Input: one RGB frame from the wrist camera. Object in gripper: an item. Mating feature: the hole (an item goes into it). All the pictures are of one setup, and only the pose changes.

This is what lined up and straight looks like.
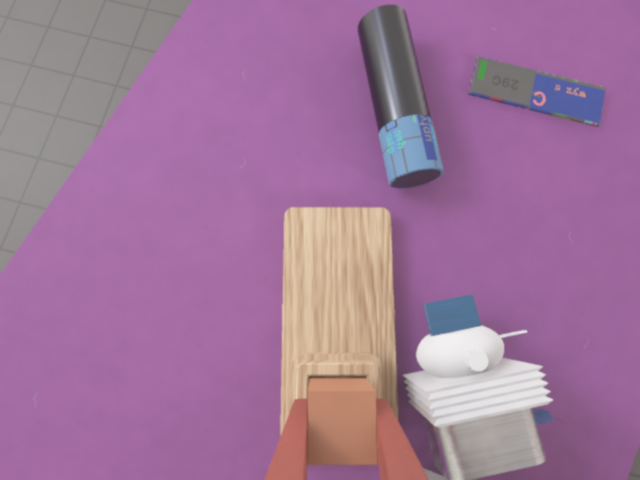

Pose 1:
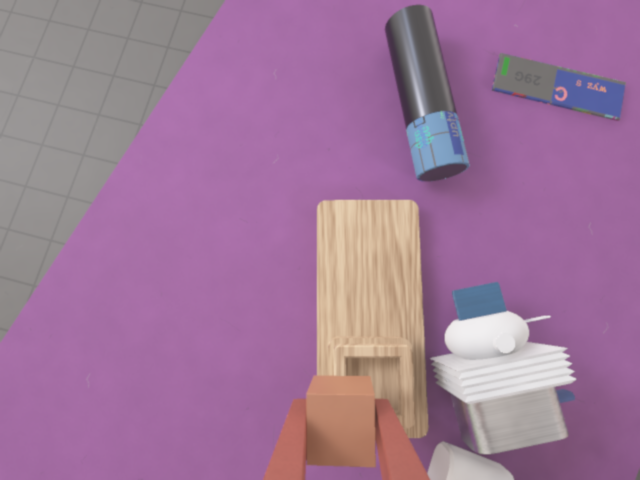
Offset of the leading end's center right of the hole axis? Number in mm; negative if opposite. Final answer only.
-11.0
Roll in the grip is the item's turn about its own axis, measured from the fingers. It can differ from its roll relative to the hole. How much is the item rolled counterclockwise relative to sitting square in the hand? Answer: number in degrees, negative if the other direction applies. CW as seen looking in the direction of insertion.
0.2
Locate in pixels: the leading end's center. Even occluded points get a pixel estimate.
(342, 405)
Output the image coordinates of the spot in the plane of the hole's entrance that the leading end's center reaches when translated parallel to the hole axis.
(341, 398)

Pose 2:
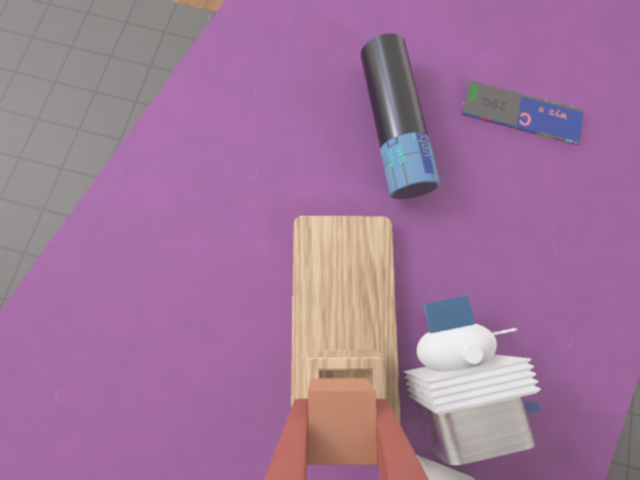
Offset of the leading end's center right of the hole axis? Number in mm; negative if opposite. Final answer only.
-3.7
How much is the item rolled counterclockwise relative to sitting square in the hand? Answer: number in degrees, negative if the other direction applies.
0.0
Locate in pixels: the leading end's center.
(338, 408)
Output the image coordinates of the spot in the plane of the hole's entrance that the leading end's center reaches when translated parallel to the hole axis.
(335, 401)

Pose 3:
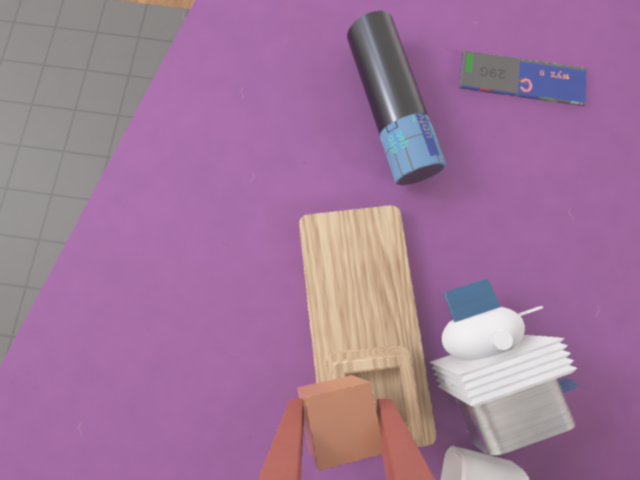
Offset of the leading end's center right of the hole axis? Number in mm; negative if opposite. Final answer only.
-15.5
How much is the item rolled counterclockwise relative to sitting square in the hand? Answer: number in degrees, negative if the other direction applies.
11.1
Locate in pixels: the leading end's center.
(330, 410)
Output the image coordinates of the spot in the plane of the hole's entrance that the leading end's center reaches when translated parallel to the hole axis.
(329, 405)

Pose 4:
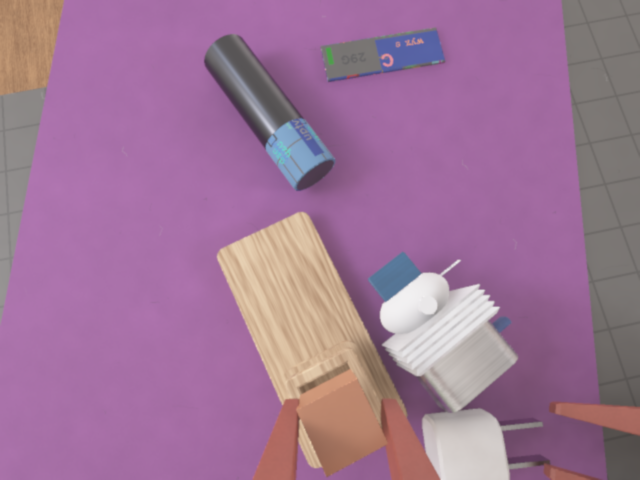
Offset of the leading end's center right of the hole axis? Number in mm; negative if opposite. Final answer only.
0.4
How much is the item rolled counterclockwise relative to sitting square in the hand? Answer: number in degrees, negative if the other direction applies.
26.2
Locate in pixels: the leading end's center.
(338, 408)
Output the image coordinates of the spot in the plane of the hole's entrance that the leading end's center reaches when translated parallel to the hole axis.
(336, 401)

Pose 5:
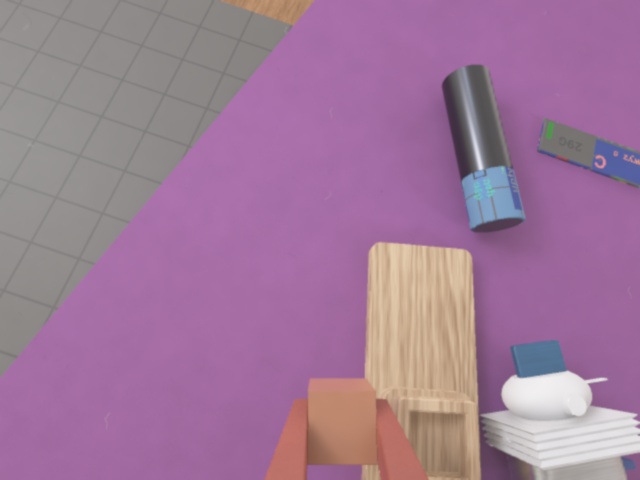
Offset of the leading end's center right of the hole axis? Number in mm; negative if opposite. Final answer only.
-32.3
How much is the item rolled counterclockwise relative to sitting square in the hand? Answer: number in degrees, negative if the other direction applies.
0.0
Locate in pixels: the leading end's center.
(338, 408)
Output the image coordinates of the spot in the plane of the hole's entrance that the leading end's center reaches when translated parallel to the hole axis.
(337, 407)

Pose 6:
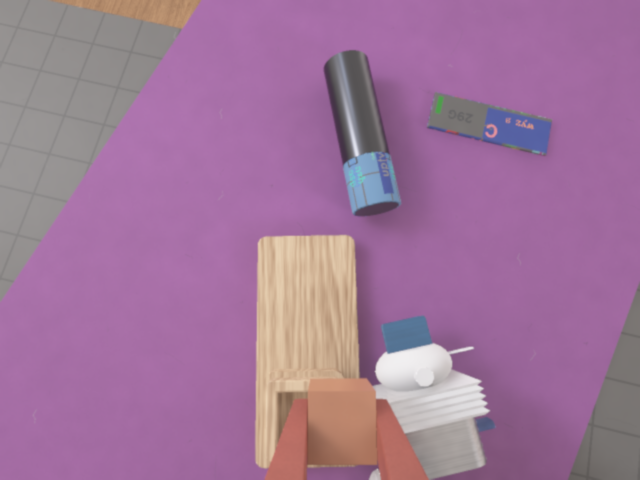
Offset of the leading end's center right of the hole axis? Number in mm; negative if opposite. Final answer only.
11.6
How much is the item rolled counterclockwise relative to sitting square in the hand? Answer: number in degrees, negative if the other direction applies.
0.0
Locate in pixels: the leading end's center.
(338, 408)
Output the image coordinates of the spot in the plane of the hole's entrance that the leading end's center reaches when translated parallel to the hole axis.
(336, 396)

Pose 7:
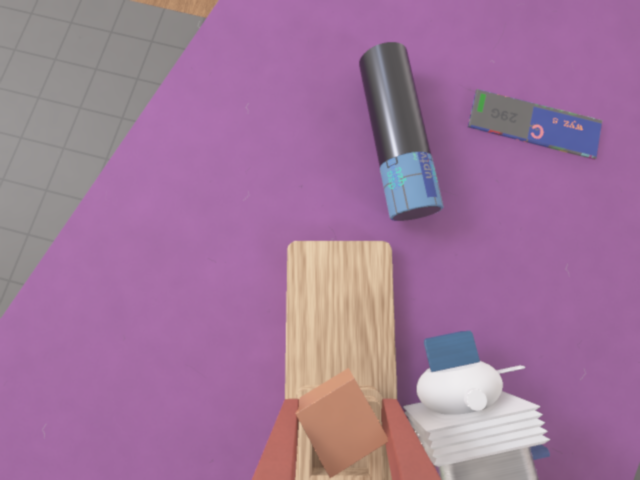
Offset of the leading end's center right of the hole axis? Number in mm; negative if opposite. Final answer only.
-0.9
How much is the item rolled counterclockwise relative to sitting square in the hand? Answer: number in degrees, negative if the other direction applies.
29.9
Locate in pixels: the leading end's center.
(338, 408)
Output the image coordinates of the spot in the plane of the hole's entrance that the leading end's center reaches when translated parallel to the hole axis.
(337, 403)
